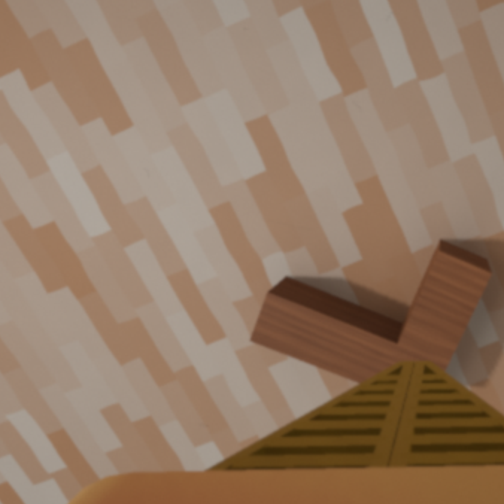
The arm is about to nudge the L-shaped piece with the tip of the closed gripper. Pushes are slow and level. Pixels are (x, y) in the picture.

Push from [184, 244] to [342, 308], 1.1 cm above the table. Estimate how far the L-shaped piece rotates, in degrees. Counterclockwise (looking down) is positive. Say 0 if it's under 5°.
0
